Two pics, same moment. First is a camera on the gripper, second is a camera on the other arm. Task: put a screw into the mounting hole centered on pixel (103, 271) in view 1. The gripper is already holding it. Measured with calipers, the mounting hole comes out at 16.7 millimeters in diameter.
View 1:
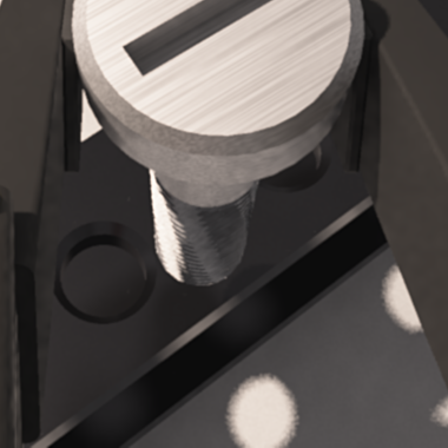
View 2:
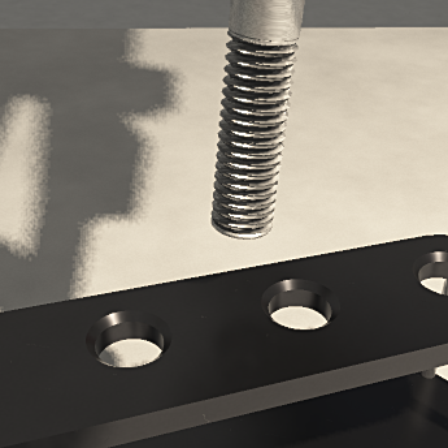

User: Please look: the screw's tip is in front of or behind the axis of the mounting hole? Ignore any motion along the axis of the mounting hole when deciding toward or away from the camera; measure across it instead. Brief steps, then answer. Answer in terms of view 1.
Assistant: View 1: lower end at (199, 242), mounting hole at (103, 271)
View 2: lower end at (241, 225), mounting hole at (300, 303)
Let g be the gap along the axis, d the offset away from view 1's camera, and s the offset to the right in view 1
s ≈ 17.6 mm
In view 1 it looks 4.0 mm out along the axis: 0.34 g + 0.93 d - 0.11 s = 4.0
In view 2 it looks 17.8 mm out along the axis: 0.78 g - 0.61 d + 0.14 s = 17.8
Solving: g = 19.2 mm, d = -0.6 mm
Final answer: In front
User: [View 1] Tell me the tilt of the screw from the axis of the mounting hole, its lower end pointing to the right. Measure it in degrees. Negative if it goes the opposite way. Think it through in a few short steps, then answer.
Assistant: Lower end at (199, 242)
50 mm back along its center line: (207, 144)
If it were straight, that would be at (220, 107)
The difference has a component of 12.5 px to the left
At about 7.3 px/mm, that's 12.5 / 7.3 = 1.7 mm
Its rear end leans asin(1.7 / 50) = 2° that way, so its lower end points to the right
Final answer: 2
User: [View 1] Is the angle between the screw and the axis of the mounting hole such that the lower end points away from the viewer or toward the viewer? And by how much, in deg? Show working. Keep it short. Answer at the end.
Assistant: If it were straight, the screw would be seen about 22° from end-on
It's seen about 15° from end-on
Its rear end leans 22 - 15 = 7° toward the viewer, so its lower end points away from the viewer
Final answer: Away, 7°
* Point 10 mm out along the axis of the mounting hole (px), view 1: (102, 252)
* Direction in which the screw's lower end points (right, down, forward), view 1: [0.05, 0.45, 0.89]
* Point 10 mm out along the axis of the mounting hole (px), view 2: (304, 272)
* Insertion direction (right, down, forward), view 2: [-0.05, 0.77, 0.63]
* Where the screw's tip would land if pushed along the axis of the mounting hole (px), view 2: (238, 285)
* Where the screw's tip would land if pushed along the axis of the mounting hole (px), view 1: (193, 279)
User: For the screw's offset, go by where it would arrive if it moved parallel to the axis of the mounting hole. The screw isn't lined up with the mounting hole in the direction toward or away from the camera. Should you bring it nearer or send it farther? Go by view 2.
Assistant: Nearer
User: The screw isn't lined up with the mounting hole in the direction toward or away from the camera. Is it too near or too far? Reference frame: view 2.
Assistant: Too far
